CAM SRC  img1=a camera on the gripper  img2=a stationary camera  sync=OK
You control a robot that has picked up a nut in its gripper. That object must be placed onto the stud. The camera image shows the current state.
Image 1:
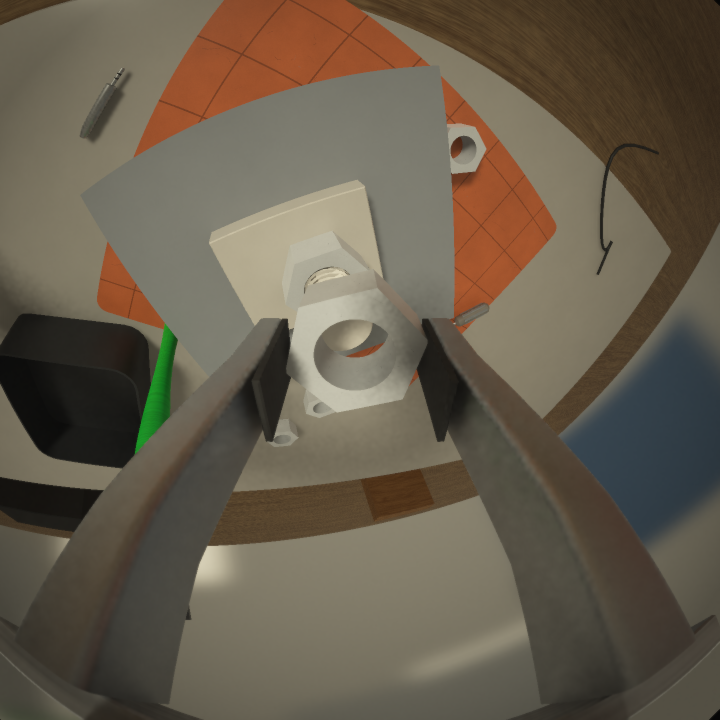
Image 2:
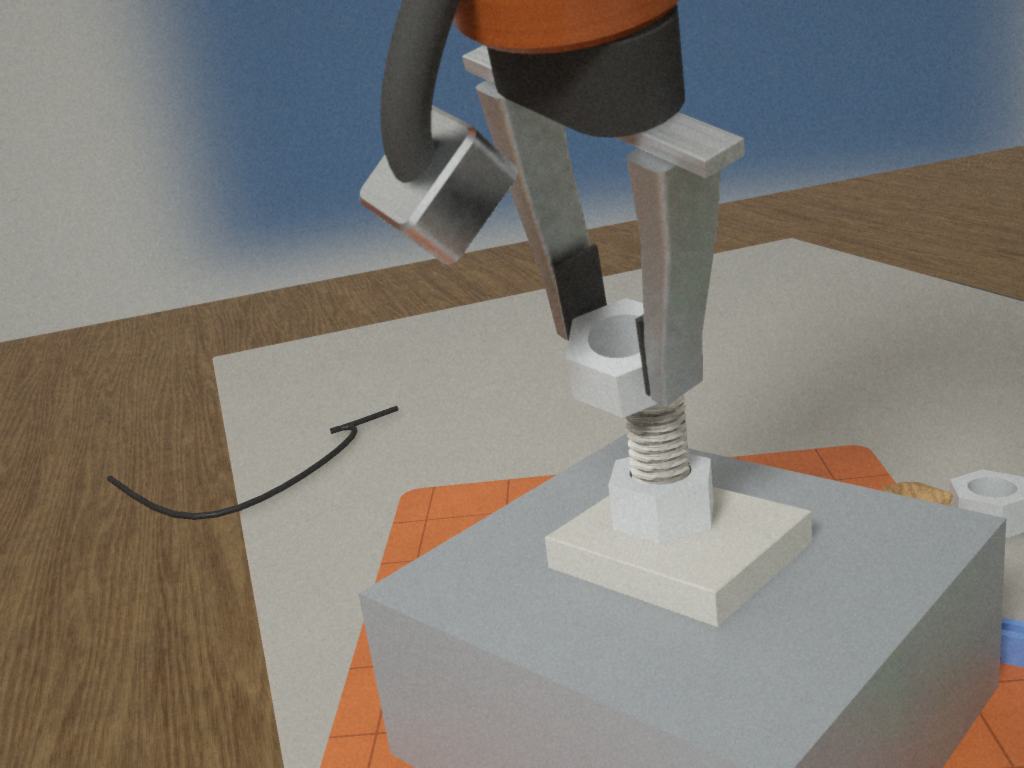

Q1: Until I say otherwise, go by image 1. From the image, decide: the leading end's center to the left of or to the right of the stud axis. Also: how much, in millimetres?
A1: 3.7 mm right

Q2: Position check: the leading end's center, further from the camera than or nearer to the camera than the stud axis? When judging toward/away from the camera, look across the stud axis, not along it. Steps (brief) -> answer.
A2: Image 1: leading end at (354, 327), stud at (345, 331)
Image 2: leading end at (627, 377), stud at (654, 397)
Let g be the gap along the axis, d the offset away from image 1's camera, and s the offset to the right in image 1
s ≈ 3.7 mm
In image 1 it looks 0.0 mm out along the axis: 0.69 g + 0.72 d - 0.02 s = 0.0
In image 2 it looks 8.3 mm out along the axis: 0.93 g + 0.3 d + 0.2 s = 8.3
Solving: g = 11.7 mm, d = -11.1 mm
Final answer: nearer

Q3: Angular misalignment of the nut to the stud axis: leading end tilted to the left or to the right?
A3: right

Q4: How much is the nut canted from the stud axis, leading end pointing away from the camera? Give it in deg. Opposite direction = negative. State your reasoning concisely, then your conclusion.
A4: If it were straight, the nut would be seen about 44° from end-on
It's seen about 25° from end-on
Its back end leans 44 - 25 = 19° nearer to the camera, so its leading end points further from the camera
Final answer: 19
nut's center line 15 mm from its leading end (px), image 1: (354, 348)
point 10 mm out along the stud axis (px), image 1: (352, 348)
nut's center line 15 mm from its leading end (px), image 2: (622, 347)
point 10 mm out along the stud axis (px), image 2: (652, 372)
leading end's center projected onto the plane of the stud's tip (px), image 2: (630, 406)
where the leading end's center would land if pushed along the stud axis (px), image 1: (346, 308)
